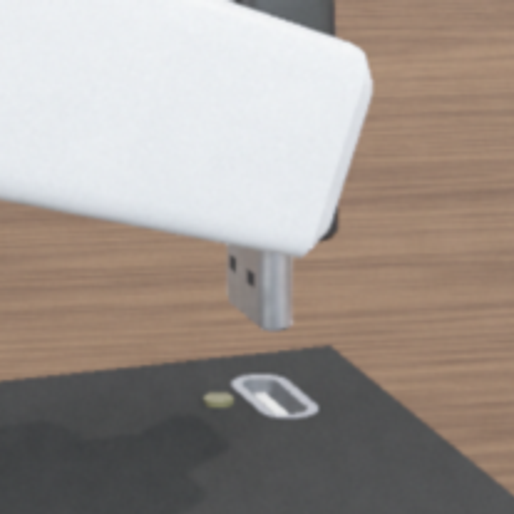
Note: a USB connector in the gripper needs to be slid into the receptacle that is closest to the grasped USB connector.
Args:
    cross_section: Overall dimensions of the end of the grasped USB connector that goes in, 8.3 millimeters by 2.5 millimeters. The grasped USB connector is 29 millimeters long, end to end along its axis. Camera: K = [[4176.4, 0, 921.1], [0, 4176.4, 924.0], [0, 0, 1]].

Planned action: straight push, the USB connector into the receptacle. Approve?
No. Shift the USB connector 0.9 mm right and 0.8 mm away from the camera. Then guide it straight in.

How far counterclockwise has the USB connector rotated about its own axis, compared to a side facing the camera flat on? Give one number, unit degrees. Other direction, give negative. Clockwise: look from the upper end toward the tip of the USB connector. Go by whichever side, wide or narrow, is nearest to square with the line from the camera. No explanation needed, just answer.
19
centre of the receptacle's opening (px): (274, 396)
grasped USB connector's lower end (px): (260, 315)
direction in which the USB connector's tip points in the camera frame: [-0.05, 0.90, 0.43]
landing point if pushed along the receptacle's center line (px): (261, 400)
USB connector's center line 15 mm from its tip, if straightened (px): (255, 104)
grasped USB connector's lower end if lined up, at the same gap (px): (272, 311)
